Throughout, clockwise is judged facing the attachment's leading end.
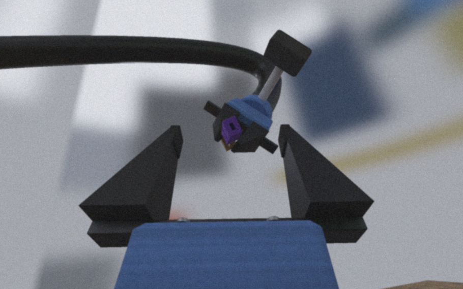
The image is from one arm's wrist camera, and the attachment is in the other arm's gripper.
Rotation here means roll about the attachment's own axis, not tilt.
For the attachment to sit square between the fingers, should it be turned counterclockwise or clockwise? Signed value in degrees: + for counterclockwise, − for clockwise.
30.3
